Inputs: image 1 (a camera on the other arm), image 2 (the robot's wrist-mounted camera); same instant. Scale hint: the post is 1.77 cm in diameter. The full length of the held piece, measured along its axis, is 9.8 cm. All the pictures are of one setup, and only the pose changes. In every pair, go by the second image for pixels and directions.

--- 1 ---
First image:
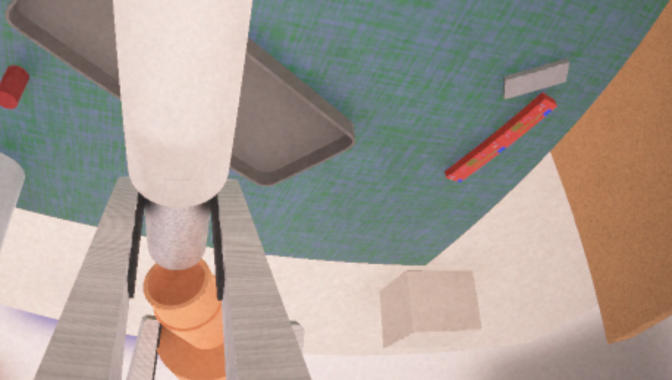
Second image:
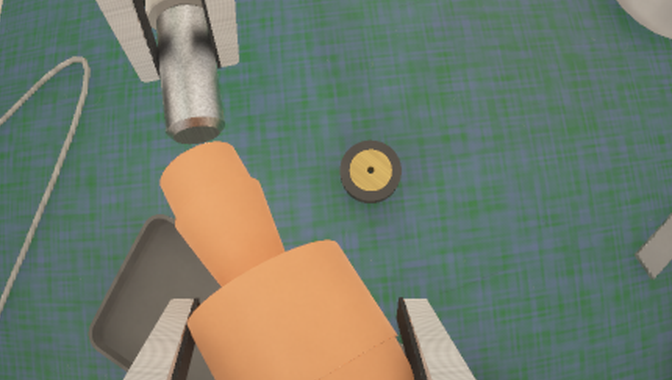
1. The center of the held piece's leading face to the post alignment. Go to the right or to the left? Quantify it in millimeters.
0.9 mm right

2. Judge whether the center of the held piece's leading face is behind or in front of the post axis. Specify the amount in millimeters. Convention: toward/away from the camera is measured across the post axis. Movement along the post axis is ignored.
6.0 mm in front

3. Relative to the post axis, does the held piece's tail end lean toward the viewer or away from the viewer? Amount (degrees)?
12° toward
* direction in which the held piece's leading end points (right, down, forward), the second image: [-0.51, -0.76, 0.41]

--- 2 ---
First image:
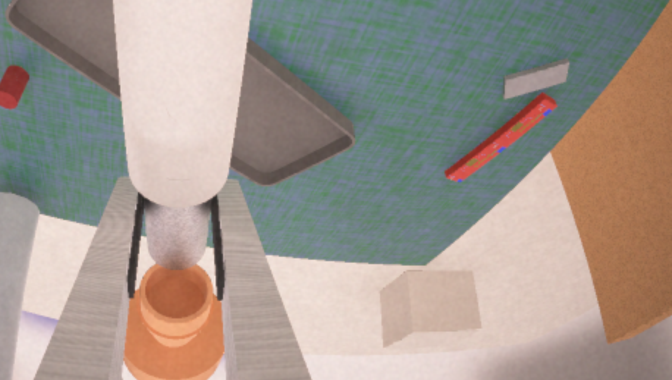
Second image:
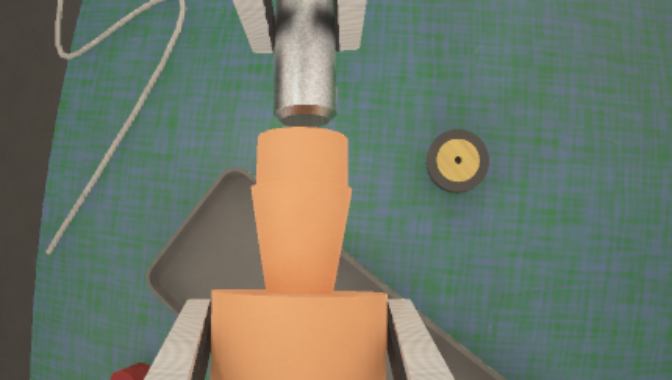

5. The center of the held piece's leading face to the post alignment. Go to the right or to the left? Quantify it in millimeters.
0.7 mm right

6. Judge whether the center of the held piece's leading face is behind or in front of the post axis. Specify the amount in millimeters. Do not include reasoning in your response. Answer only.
11.3 mm in front

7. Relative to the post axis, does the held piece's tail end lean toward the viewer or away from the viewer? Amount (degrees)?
0°
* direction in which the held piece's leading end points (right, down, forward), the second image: [0.02, -0.97, 0.23]
